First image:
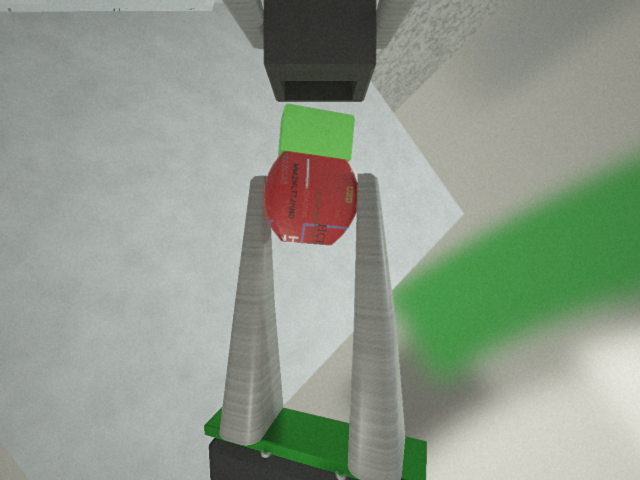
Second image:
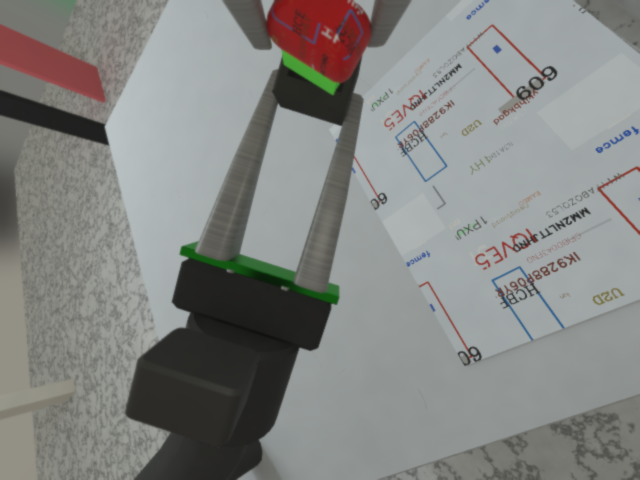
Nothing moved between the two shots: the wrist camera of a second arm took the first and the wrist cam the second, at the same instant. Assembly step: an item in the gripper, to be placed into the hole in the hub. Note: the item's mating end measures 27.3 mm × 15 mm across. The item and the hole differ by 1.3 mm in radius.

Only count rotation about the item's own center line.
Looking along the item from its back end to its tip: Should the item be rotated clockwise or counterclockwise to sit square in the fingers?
counterclockwise

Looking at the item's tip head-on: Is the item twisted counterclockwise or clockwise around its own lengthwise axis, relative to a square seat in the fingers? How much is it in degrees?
counterclockwise, 31°

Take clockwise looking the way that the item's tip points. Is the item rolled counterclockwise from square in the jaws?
no

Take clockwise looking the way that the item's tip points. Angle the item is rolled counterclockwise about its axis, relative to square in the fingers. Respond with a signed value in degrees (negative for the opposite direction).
-31
